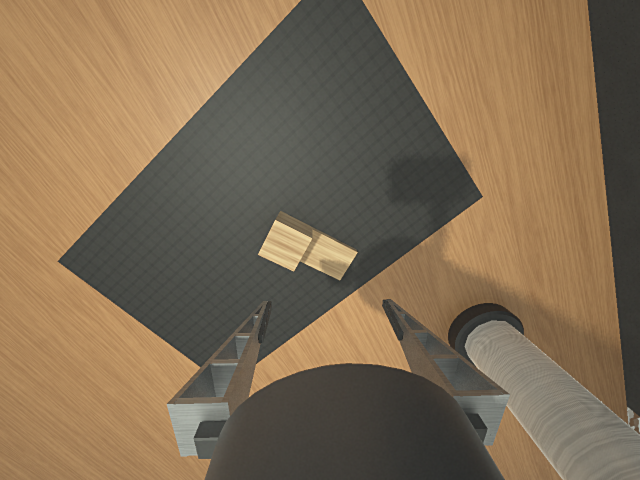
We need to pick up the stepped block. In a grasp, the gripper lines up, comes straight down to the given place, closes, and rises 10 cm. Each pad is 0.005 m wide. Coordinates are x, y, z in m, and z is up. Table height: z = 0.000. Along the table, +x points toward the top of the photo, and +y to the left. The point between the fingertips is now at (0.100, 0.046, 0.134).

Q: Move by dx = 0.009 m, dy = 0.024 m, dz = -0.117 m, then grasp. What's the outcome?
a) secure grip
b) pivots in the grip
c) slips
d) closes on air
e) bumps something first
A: a

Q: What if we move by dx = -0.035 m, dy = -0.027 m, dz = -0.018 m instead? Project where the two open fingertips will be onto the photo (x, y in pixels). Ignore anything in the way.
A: (314, 330) and (406, 328)

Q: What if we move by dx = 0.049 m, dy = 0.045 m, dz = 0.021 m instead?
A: (165, 243) and (311, 242)

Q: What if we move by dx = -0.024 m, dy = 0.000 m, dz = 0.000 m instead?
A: (274, 334) and (379, 332)

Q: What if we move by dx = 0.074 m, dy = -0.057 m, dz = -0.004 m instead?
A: (365, 184) and (489, 184)

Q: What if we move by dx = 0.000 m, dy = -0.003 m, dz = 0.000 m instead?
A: (276, 304) and (386, 302)

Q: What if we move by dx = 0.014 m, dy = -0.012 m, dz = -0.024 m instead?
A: (292, 268) and (391, 267)

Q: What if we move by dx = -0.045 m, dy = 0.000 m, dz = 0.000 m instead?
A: (276, 359) and (376, 357)

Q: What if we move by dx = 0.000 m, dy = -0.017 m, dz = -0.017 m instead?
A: (299, 290) and (399, 288)
